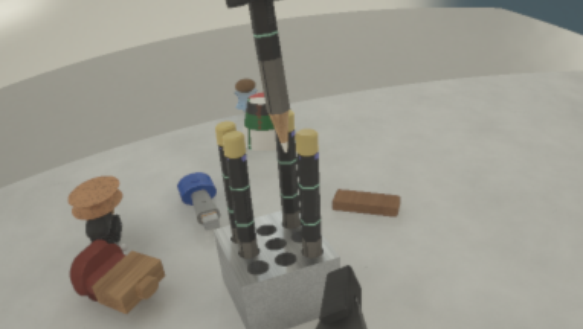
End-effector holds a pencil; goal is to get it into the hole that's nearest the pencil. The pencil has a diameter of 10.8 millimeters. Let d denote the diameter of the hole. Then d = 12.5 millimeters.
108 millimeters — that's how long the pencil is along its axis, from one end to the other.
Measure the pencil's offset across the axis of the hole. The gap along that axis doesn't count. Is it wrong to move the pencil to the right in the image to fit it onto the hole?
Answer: Yes
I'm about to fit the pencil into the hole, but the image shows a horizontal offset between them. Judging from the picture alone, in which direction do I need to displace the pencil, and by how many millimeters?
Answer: Left, 4.6 mm.
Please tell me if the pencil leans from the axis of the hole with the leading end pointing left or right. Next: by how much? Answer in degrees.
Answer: right, 6°
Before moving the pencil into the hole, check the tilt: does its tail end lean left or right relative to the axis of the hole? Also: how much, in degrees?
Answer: left, 6°
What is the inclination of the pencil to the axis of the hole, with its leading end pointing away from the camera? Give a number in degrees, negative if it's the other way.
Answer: -2
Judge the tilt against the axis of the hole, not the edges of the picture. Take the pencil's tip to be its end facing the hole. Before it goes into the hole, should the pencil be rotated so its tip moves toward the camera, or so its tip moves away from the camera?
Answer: It should be rotated so its tip moves away from the camera.
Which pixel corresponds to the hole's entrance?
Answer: [285, 259]
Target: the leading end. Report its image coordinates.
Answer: [285, 151]
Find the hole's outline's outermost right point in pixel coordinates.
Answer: [297, 258]
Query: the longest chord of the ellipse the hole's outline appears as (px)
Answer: 23 px
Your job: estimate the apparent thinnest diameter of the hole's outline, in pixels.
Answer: 14 px
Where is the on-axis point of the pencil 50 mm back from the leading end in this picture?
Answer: [268, 49]
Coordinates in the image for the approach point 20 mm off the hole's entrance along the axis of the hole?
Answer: [282, 228]
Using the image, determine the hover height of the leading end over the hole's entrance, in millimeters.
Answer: 64.4 mm
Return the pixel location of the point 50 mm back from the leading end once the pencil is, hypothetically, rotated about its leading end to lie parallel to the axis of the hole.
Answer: [279, 49]
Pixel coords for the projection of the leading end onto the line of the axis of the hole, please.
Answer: [276, 151]
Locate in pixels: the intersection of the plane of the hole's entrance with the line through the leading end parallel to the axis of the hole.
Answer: [294, 260]
